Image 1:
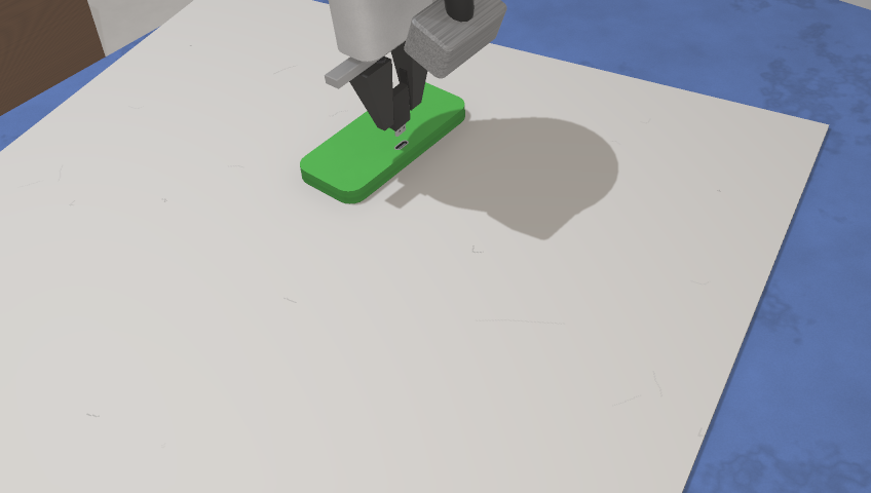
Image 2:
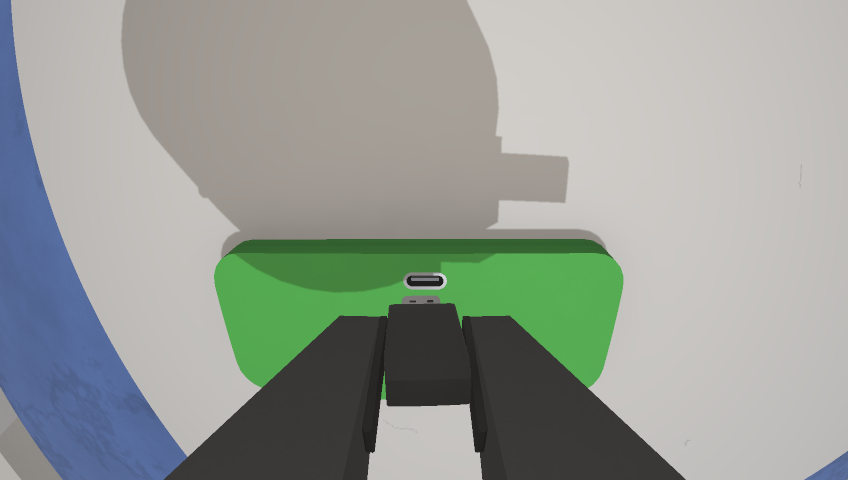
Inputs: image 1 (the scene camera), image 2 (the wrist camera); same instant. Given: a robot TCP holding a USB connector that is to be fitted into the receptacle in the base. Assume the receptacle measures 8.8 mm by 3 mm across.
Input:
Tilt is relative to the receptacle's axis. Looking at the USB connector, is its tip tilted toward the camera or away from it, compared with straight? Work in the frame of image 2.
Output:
away
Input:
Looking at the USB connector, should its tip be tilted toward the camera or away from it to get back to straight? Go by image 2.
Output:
toward
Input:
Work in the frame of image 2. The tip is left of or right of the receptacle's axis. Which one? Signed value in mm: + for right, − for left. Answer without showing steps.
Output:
-0.5
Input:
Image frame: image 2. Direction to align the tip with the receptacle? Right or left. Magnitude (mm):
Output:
Right, 0.5 mm
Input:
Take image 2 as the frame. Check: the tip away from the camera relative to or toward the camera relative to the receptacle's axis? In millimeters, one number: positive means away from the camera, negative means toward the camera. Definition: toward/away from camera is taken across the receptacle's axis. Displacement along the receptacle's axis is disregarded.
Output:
0.4
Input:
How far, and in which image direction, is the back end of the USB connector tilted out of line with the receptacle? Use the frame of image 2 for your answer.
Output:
4° to the right
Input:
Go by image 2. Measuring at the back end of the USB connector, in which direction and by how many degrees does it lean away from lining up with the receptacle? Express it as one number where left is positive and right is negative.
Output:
-4°
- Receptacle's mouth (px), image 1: (401, 145)
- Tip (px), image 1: (400, 132)
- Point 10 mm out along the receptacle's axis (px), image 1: (400, 131)
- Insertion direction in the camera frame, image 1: [0.05, 0.72, 0.69]
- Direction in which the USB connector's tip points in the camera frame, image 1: [0.03, 0.63, 0.78]
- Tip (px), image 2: (420, 300)
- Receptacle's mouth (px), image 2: (425, 281)
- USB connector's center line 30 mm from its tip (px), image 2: (427, 381)
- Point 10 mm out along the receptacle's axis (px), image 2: (423, 302)
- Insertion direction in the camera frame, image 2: [0.04, -0.37, 0.93]
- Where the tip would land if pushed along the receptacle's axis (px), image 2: (422, 282)
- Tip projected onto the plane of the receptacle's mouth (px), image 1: (401, 144)
